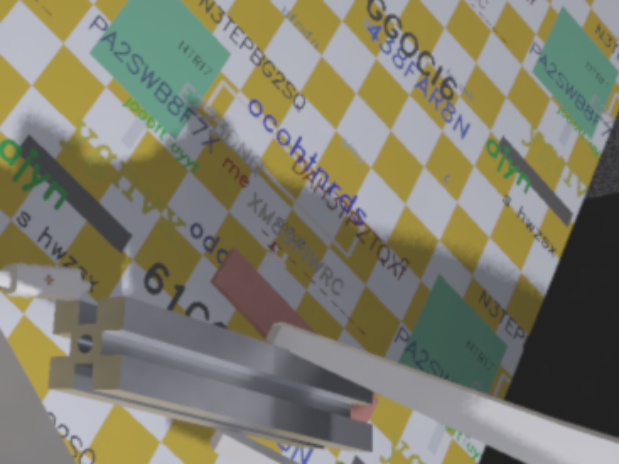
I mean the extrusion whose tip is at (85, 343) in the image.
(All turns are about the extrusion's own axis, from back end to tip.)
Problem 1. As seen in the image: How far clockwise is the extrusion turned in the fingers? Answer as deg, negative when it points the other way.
-28
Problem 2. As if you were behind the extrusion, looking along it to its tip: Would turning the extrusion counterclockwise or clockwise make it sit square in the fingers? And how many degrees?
28° counterclockwise
